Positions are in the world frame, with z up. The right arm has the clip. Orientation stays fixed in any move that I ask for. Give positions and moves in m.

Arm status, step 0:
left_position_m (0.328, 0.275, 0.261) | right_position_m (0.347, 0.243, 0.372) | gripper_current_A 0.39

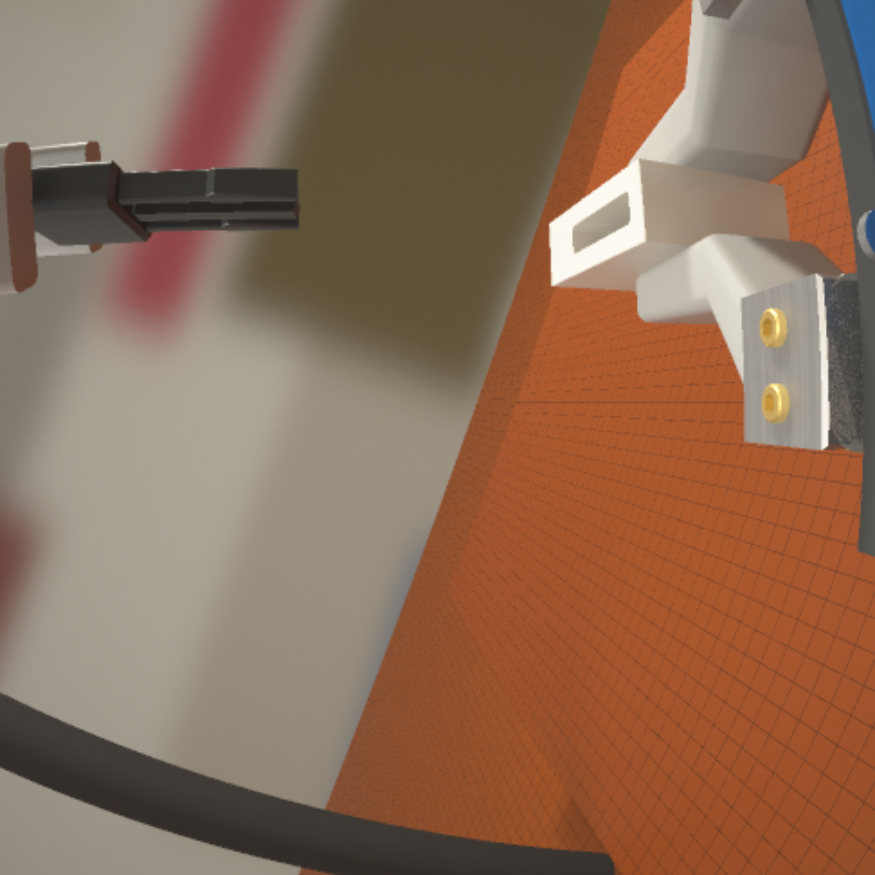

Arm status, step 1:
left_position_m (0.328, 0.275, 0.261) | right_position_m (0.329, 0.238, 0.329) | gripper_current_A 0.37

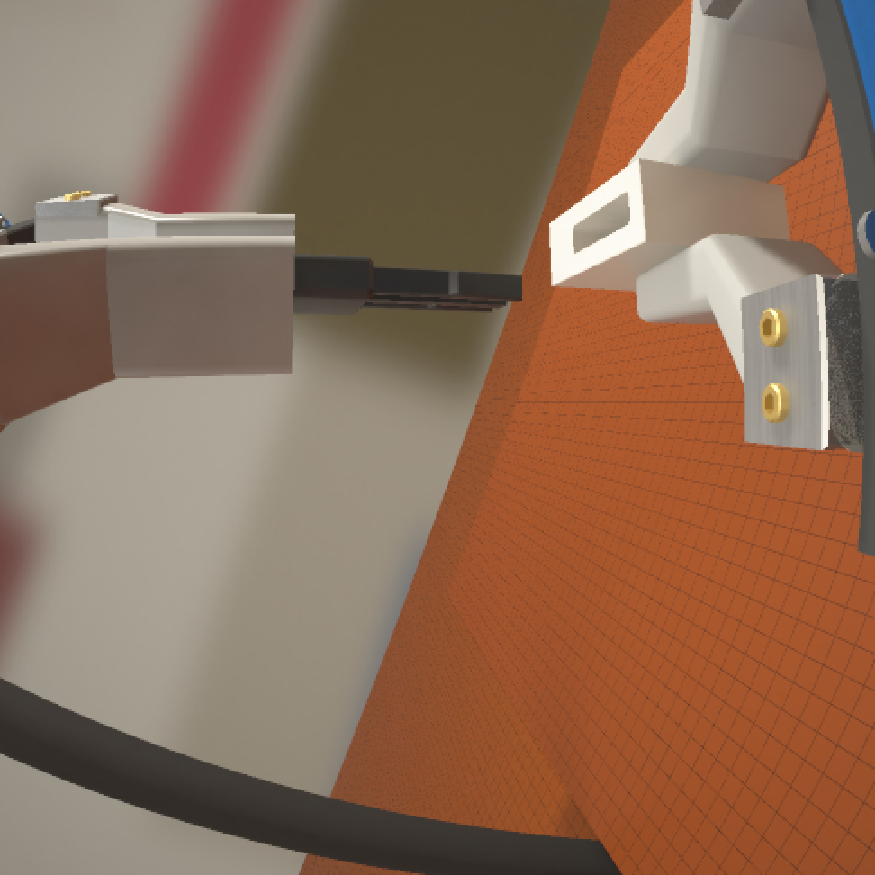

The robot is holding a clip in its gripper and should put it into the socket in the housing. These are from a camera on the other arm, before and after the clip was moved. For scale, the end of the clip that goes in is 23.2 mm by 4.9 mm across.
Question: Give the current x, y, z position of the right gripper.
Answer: (0.329, 0.238, 0.329)
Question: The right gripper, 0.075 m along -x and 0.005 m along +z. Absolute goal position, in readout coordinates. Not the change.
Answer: (0.254, 0.238, 0.334)
